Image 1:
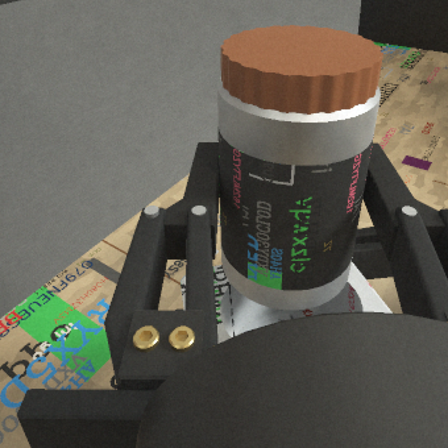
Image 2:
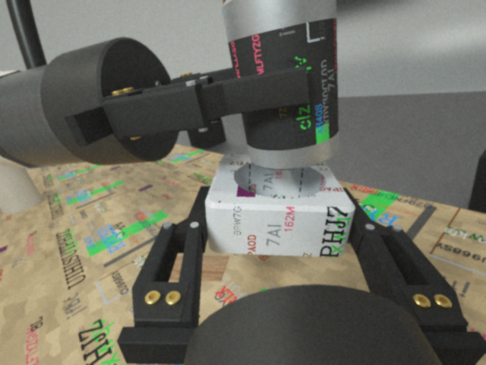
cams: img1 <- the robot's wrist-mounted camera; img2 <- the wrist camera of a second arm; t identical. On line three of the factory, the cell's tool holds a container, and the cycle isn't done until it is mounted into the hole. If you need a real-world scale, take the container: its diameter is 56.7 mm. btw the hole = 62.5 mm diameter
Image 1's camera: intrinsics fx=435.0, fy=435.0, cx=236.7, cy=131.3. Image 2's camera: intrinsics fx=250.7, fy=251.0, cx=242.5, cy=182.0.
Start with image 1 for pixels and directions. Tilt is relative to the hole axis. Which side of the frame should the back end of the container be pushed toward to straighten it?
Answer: Left
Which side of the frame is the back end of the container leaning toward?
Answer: Right
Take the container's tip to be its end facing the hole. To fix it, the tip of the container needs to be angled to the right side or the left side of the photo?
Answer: It needs to be angled to the right side.
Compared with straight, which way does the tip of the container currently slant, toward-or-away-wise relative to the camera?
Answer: Away from the camera
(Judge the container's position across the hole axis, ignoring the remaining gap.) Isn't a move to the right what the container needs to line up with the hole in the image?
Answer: Yes
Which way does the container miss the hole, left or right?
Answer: left
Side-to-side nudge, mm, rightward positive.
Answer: 1.6 mm
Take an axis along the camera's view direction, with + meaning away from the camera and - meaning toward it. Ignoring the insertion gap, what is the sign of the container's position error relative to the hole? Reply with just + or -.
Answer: +
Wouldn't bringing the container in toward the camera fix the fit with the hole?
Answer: Yes
